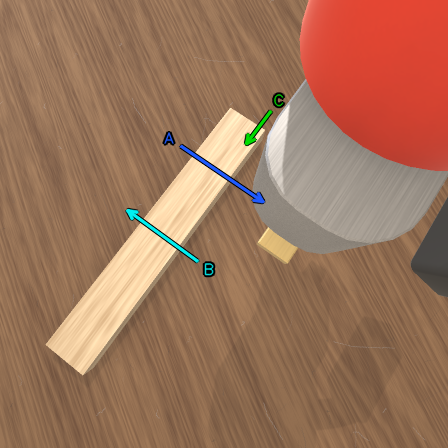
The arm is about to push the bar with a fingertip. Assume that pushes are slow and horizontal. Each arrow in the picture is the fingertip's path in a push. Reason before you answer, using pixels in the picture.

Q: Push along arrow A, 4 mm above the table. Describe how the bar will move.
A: Center of mass: (165, 231)
Path: (181, 146) to (262, 201)
Looking along the push, its line passes 65 mm left of the center of mass.
Pushing on the left turns it clockwise.
Answer: It slides, and turns clockwise by about 30° (seen from above).
